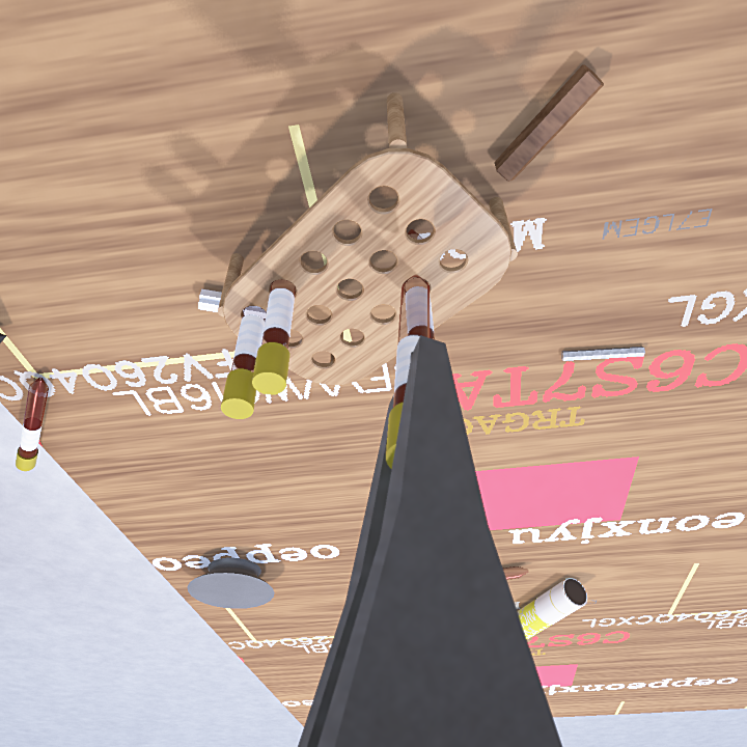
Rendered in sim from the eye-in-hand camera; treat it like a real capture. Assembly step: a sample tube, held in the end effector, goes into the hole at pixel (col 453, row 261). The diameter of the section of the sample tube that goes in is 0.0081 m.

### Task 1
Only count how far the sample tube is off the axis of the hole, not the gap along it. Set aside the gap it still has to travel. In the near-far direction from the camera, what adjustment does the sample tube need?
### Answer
Move it farther from the camera.
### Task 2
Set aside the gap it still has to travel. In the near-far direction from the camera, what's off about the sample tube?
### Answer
It's too near the camera.
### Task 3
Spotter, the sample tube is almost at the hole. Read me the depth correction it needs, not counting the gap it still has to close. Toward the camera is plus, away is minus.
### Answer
-7.3 mm
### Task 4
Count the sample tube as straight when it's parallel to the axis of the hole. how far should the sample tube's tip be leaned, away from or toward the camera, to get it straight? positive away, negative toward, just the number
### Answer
-10°
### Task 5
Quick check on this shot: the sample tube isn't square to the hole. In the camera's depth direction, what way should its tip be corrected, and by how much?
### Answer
Toward the camera, 10°
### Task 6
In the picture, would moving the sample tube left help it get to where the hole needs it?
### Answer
No
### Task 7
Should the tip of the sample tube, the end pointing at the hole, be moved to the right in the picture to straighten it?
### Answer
No
